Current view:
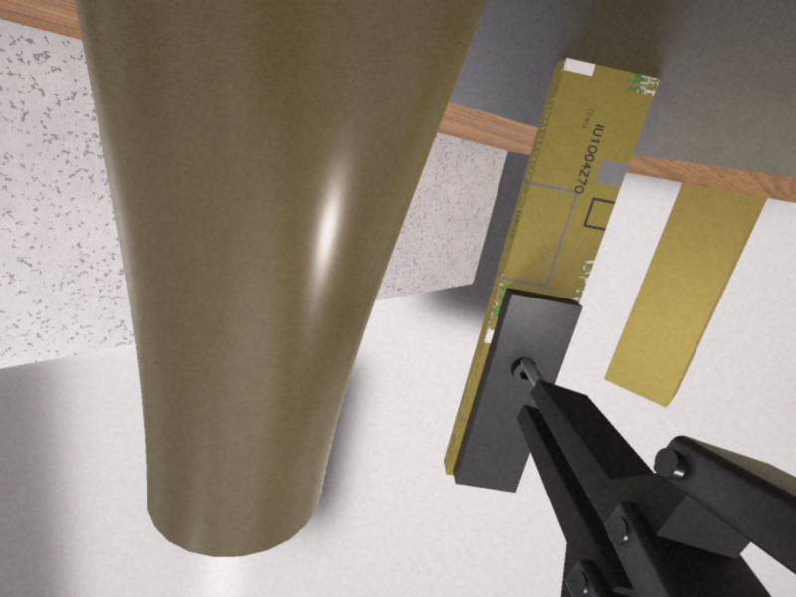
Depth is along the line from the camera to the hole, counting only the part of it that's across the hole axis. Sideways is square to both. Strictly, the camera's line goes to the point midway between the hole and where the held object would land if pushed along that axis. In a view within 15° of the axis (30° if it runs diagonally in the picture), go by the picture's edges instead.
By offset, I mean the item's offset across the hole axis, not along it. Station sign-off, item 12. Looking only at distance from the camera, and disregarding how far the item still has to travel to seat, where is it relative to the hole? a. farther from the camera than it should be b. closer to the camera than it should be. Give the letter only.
b
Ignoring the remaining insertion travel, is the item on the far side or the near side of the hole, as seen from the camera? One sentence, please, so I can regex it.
It is on the near side.
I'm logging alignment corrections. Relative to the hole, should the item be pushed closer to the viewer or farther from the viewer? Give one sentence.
It should be pushed farther from the viewer.
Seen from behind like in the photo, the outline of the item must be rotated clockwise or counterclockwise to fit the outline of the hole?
counterclockwise
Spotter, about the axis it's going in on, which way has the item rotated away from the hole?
Clockwise
